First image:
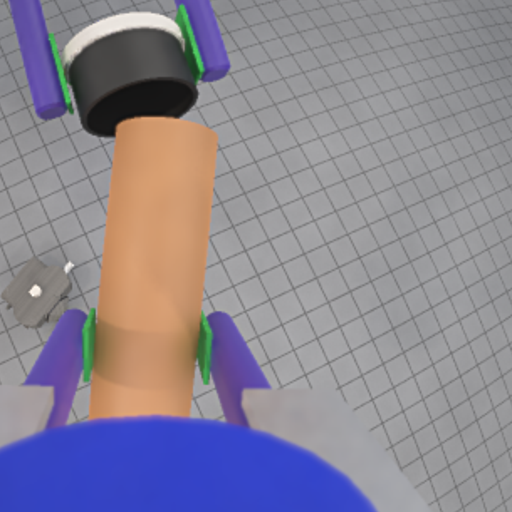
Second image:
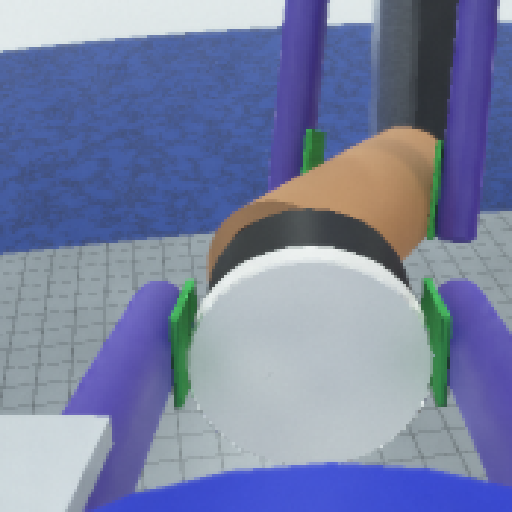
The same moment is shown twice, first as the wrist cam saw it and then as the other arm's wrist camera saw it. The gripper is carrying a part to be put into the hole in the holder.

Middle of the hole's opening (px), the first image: [140, 109]
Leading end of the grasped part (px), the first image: [167, 133]
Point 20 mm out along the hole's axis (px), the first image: [156, 160]
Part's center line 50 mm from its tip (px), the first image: [152, 279]
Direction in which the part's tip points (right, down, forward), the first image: [0.10, -0.99, -0.10]
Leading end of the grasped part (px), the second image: [278, 278]
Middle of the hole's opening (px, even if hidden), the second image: [308, 301]
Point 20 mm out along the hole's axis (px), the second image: [307, 259]
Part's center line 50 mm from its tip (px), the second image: [350, 222]
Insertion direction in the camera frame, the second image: [0.00, 0.51, -0.86]
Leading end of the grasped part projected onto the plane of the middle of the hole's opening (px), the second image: [277, 303]
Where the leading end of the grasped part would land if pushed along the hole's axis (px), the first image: [158, 105]
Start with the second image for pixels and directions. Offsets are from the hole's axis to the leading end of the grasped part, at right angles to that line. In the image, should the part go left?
No
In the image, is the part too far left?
Yes
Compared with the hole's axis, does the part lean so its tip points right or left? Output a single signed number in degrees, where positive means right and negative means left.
-21
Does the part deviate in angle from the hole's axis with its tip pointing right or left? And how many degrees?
Left, 21°
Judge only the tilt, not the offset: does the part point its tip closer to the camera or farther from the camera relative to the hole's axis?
Closer
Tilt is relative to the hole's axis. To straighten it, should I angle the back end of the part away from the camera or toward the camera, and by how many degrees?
Toward the camera, 8 degrees
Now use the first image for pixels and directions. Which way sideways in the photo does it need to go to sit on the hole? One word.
left
